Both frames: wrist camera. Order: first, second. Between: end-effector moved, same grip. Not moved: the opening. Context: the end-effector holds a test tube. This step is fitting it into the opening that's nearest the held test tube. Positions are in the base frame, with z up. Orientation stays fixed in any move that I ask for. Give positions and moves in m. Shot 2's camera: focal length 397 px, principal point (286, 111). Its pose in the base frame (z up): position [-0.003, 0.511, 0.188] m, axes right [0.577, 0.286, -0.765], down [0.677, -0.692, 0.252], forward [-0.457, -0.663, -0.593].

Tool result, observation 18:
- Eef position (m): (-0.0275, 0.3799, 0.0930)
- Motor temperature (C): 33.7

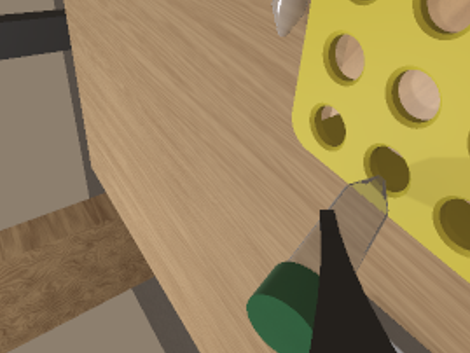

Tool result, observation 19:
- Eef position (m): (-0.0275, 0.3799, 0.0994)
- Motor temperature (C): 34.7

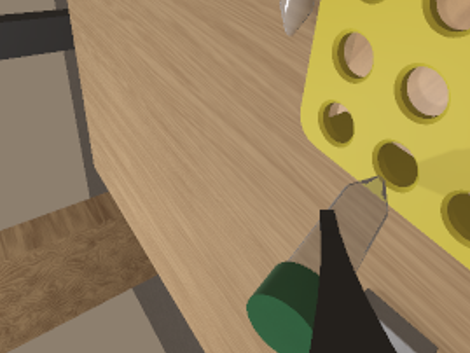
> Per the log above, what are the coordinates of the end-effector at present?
(-0.0275, 0.3799, 0.0994)

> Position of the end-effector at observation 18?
(-0.0275, 0.3799, 0.0930)
